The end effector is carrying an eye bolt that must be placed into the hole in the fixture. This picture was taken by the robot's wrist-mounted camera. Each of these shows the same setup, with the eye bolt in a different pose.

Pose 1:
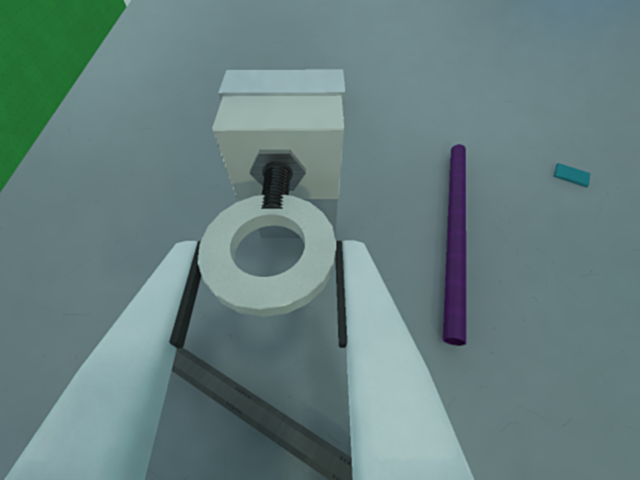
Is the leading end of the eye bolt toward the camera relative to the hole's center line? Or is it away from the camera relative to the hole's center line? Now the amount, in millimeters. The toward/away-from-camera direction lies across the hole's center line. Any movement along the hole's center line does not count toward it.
0.1 mm toward
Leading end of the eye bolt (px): (277, 173)
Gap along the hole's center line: 0.2 mm

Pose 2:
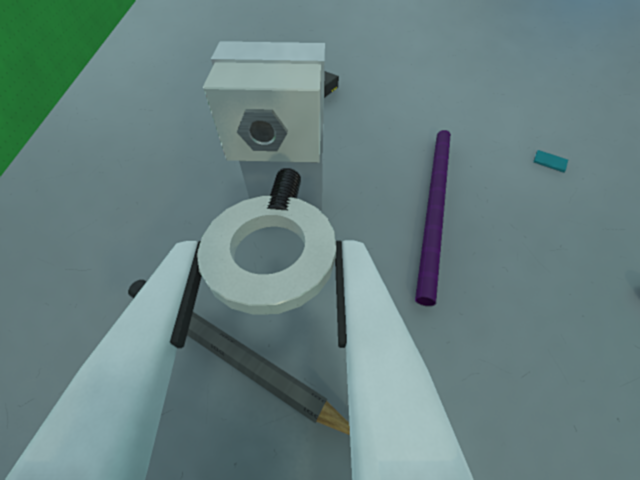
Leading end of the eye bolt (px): (289, 177)
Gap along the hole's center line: 23.5 mm

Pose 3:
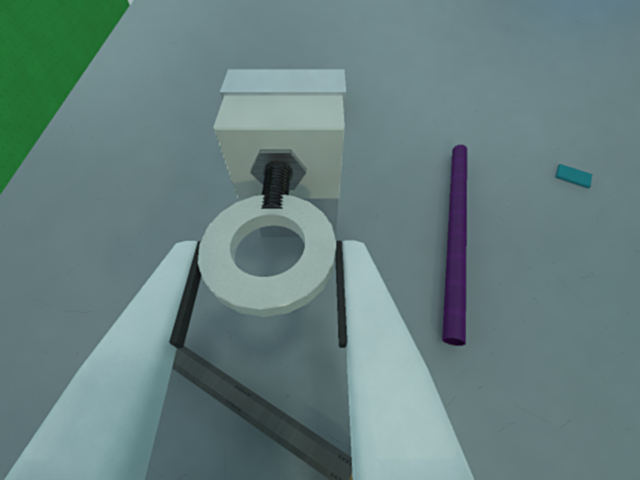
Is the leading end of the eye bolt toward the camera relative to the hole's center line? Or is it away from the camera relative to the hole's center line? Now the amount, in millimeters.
0.2 mm toward
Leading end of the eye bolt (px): (277, 173)
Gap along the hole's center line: 0.7 mm
